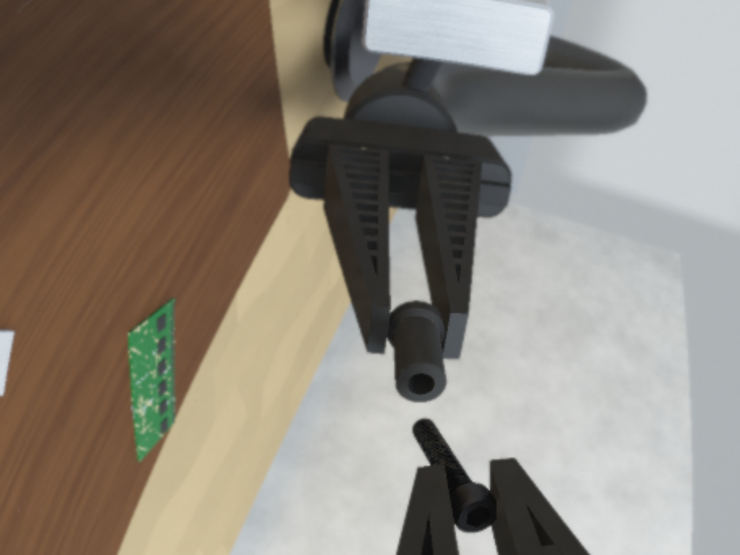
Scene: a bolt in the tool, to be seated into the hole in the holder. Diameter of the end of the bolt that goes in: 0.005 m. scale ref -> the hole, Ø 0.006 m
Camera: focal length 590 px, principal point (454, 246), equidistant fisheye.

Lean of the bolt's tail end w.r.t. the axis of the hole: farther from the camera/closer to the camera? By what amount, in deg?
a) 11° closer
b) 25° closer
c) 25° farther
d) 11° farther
a

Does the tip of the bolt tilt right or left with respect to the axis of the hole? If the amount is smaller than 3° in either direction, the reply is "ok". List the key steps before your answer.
Tip at (423, 427)
30 mm back along its center line: (477, 515)
If it were straight, that would be at (436, 547)
The difference has a component of 44.6 px right
At about 6.18 px/mm, that's 44.6 / 6.18 = 7.2 mm
Its tail end leans asin(7.2 / 30) = 14° that way, so its tip points left
Answer: left

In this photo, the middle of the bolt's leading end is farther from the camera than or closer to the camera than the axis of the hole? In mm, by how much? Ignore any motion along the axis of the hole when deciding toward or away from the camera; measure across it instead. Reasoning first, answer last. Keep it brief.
Tip at (423, 427), hole at (421, 384)
Gap along the axis ≈ 12.7 mm
Pushed straight in, it lands at (419, 388)
Its miss has a component of 4.4 px farther from the camera
Scale that way ≈ 3.53 px/mm
Offset = 4.4 / 3.53 = 1.2 mm
Answer: 1.2 mm farther

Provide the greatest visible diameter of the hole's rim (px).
28

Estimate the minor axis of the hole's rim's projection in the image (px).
21

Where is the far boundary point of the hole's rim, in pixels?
(422, 394)

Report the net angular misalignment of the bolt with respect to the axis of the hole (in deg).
18
